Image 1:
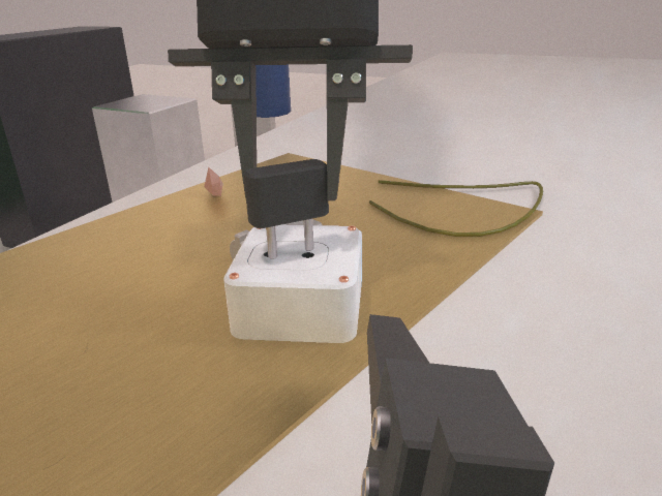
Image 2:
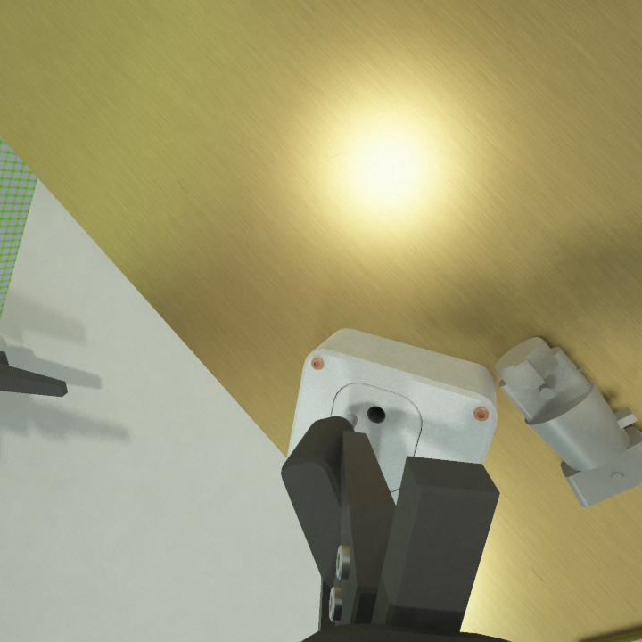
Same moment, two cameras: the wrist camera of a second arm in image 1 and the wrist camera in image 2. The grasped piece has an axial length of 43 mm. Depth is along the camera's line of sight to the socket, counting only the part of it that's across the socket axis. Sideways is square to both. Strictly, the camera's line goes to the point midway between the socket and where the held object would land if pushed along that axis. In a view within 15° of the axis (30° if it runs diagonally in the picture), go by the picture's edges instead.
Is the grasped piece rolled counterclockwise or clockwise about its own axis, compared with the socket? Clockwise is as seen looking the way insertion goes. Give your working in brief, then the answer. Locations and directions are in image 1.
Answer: Across its leading end, its midline runs from [268, 258] to [313, 248]
Matched to the socket, that would run from [267, 253] to [315, 254]
So it's rolled about 32° counterclockwise
Final answer: Counterclockwise
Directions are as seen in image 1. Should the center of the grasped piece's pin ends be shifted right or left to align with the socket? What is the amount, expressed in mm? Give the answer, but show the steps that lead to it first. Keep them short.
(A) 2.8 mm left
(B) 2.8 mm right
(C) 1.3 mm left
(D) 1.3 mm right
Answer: Leading end at [291, 253], socket at [288, 254]
Gap along the axis ≈ 1.9 mm
Pushed straight in, it lands at [291, 257]
Its miss has a component of 2.7 px right
Scale that way ≈ 2.06 px/mm
Offset = 2.7 / 2.06 = 1.3 mm
Final answer: C
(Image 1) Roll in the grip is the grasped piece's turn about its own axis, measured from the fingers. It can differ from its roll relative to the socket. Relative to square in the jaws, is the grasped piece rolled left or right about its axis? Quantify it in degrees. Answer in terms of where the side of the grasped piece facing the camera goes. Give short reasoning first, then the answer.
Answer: Across its leading end, its midline runs from [268, 258] to [313, 248]
Square in the fingers, that would run from [267, 253] to [315, 253]
So it's rolled about 29° right
Final answer: Right, 29 degrees
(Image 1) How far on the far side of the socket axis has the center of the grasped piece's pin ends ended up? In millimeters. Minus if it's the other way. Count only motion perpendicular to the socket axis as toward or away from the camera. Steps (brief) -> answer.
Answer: Image 1: leading end at [291, 253], socket at [288, 254]
Image 2: leading end at [361, 443], socket at [370, 439]
Let g be the gap along the axis, d the offset away from image 1's camera, and s the offset to the right in image 1
s ≈ 1.3 mm
In image 1 it looks 0.4 mm out along the axis: 0.89 g + 0.45 d = 0.4
In image 2 it looks -2.0 mm across the axis (right is positive): 0.93 d + 0.37 s = -2.0
Solving: g = 1.8 mm, d = -2.7 mm
Final answer: -2.7
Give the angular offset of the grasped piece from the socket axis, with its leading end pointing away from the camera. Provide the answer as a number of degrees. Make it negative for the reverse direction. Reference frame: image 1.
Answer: -2
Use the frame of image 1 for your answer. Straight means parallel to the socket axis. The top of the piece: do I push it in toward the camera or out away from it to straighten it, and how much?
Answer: In toward the camera, 2 degrees
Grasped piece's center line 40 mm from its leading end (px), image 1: [286, 173]
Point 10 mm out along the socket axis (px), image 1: [287, 236]
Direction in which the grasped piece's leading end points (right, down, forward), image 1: [0.03, 0.91, 0.41]
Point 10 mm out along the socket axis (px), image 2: [363, 453]
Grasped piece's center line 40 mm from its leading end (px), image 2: [328, 519]
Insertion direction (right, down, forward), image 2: [0.33, -0.23, 0.92]
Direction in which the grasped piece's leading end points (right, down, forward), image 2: [0.30, -0.23, 0.93]
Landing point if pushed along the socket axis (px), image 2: [362, 441]
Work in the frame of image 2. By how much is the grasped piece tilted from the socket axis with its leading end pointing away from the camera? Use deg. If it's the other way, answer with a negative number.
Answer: 1
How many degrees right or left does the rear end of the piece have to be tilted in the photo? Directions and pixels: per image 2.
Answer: 2° left.
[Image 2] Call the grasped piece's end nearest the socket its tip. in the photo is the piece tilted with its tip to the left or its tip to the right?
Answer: left
